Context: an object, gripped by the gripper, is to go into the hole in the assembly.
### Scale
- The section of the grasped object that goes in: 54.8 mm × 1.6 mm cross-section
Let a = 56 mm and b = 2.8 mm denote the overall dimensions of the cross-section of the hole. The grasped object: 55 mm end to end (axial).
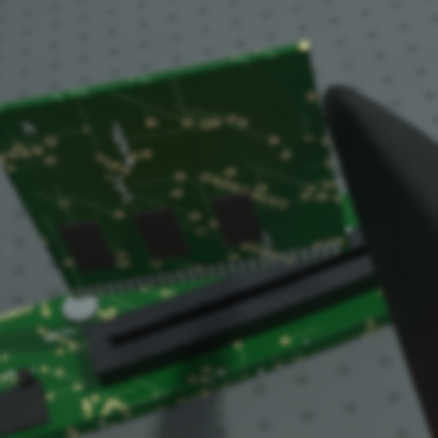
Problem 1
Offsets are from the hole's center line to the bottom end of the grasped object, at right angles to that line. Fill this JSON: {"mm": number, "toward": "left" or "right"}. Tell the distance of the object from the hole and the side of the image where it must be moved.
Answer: {"mm": 4, "toward": "right"}

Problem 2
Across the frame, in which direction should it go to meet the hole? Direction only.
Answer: right

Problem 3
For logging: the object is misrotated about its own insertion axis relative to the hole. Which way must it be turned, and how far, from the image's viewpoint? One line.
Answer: counterclockwise 12 degrees

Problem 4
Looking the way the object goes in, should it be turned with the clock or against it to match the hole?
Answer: Against it
